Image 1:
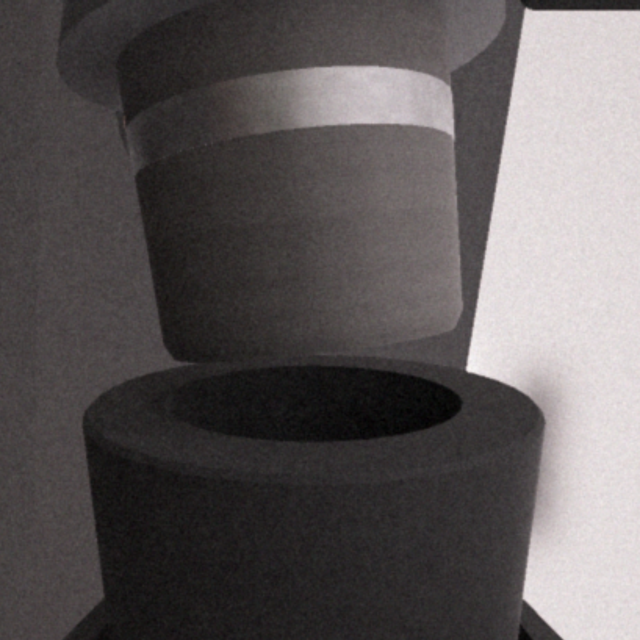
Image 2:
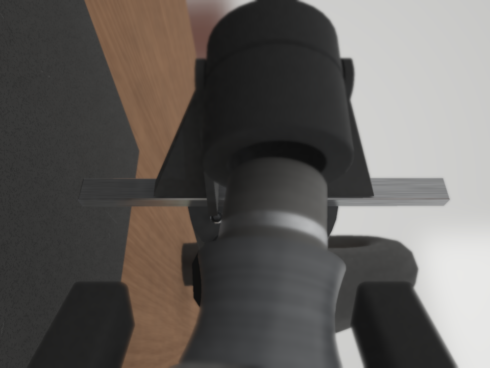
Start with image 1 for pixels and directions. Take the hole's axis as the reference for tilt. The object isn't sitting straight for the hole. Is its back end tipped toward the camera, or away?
Away
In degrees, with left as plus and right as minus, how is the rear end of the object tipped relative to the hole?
+7°
